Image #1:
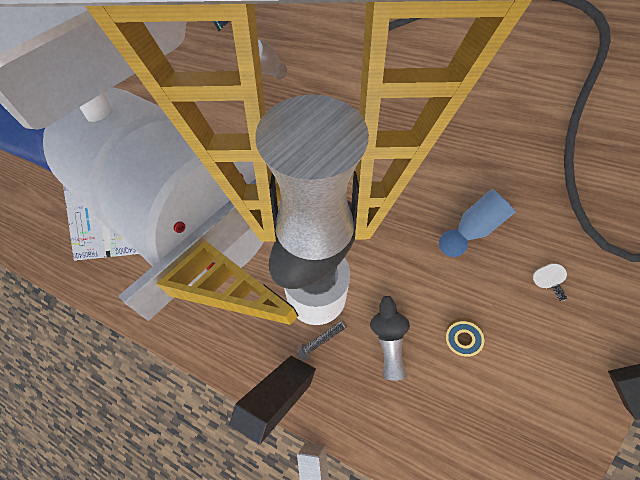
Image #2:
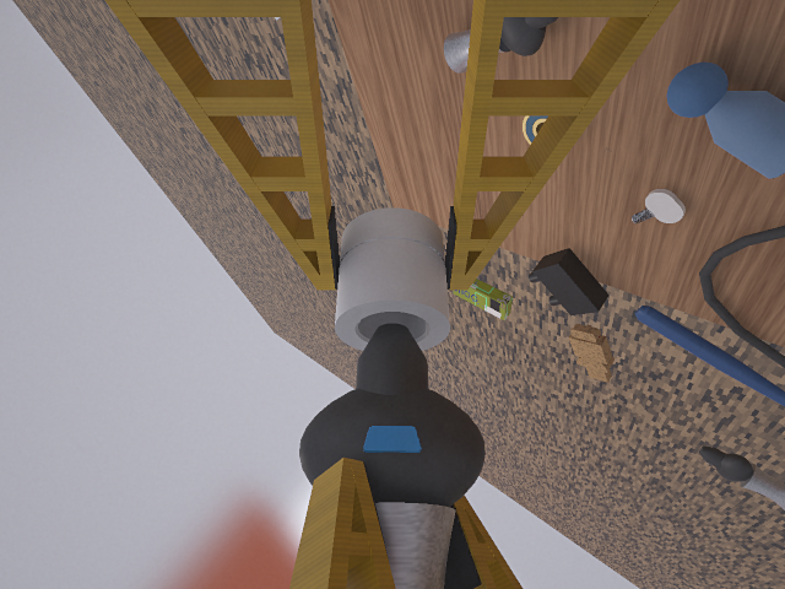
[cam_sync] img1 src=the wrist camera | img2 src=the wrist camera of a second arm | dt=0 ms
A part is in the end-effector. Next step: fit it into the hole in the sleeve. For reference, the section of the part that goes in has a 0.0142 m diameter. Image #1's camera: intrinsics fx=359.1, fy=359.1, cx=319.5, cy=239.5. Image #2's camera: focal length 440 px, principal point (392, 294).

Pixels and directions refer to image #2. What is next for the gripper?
It's lined up and straight, so guide it straight in.
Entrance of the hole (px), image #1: (316, 273)
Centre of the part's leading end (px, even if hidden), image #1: (316, 273)
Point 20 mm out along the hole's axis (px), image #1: (315, 248)
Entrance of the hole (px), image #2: (392, 330)
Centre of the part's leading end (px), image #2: (392, 331)
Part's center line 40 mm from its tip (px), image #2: (392, 551)
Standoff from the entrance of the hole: 0.2 mm
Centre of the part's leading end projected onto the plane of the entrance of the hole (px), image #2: (392, 330)
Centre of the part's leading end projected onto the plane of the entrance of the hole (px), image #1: (316, 273)
